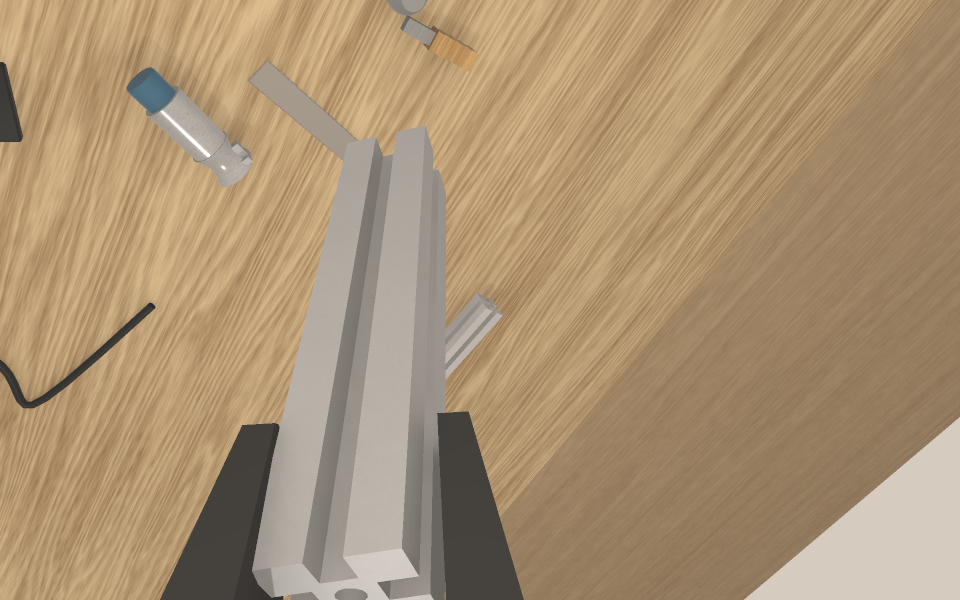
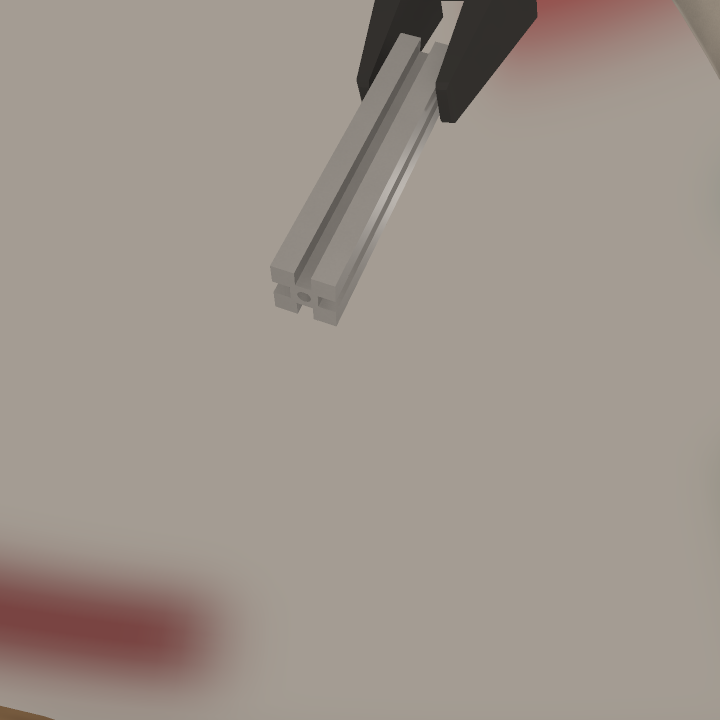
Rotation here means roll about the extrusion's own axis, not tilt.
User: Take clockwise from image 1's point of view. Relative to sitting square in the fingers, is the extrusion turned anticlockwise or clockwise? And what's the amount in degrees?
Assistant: 13° anticlockwise
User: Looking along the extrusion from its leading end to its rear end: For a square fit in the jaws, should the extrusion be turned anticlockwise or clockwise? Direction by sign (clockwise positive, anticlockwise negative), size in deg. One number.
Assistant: -13
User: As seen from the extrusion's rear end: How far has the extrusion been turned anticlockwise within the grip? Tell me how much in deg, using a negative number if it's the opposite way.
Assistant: +13
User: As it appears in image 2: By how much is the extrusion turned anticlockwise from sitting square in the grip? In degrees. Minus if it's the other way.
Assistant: -13
